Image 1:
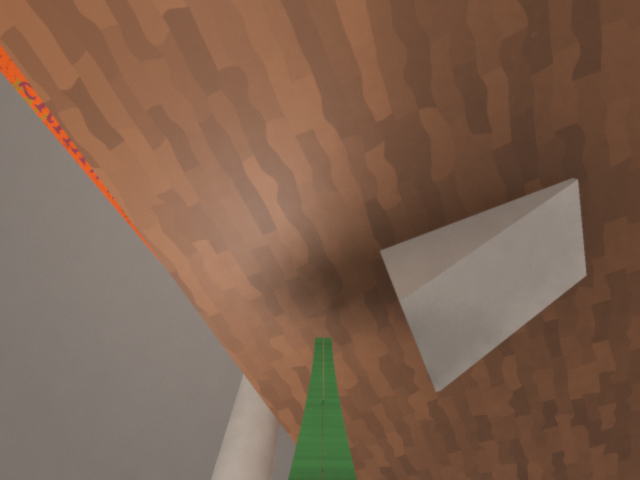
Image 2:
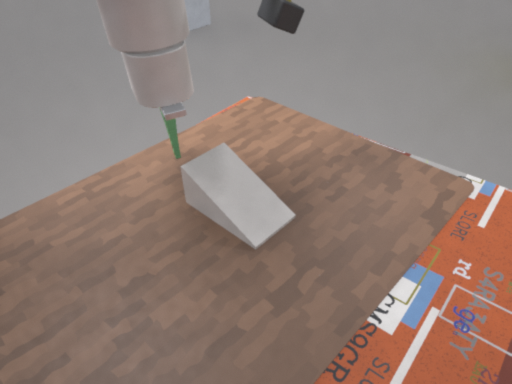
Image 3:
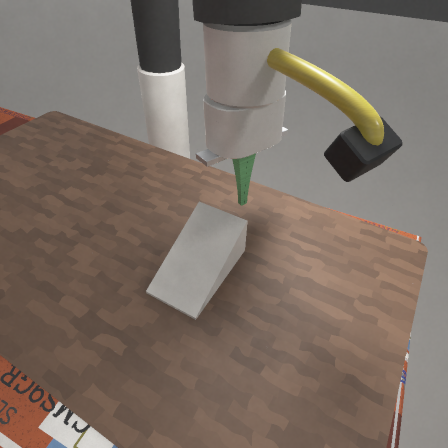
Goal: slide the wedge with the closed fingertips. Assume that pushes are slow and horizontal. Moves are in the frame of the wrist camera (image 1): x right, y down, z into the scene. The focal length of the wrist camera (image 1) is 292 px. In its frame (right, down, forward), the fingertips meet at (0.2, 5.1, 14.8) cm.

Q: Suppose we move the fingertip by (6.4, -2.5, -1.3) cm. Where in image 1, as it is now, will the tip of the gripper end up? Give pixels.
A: (460, 295)

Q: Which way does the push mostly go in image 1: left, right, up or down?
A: right

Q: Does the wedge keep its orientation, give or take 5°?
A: Yes.
